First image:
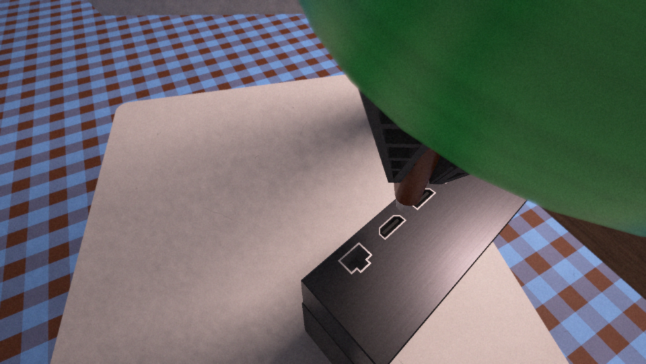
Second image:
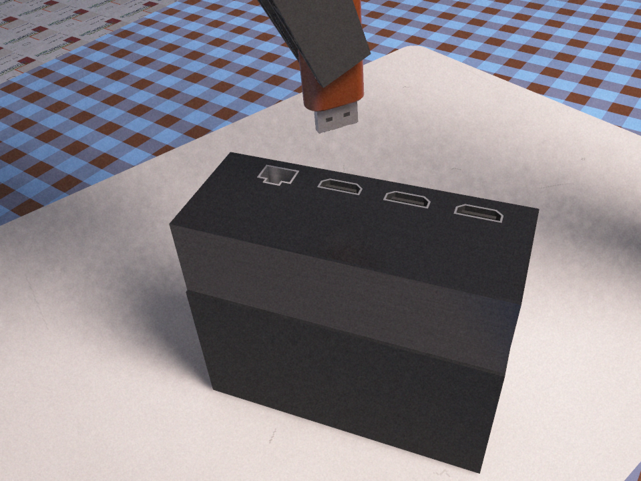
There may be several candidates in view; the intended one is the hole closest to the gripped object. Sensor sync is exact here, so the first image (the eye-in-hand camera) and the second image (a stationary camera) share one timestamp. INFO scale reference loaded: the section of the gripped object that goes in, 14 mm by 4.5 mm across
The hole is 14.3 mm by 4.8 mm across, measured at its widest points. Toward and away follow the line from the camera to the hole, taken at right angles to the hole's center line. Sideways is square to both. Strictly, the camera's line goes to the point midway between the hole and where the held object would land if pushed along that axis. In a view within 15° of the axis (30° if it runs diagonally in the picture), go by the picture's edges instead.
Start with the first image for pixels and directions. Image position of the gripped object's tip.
[401, 197]
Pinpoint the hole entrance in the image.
[390, 225]
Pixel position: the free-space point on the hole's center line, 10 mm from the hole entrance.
[395, 214]
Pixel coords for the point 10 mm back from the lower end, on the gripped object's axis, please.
[406, 183]
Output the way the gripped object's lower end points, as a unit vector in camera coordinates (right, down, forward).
[0.02, 0.58, 0.81]
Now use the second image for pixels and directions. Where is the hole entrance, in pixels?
[340, 186]
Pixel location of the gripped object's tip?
[335, 125]
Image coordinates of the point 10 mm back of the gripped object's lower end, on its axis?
[334, 97]
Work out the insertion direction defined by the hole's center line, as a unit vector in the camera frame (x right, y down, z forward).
[0.05, 0.74, 0.67]
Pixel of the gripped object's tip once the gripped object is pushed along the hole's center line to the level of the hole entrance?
[337, 185]
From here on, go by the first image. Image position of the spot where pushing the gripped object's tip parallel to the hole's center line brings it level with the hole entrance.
[389, 226]
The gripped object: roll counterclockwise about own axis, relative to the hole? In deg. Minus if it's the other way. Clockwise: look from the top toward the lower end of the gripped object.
43.9
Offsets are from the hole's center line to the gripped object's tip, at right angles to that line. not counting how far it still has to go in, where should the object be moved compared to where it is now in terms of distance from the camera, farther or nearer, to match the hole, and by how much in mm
farther, 1.0 mm
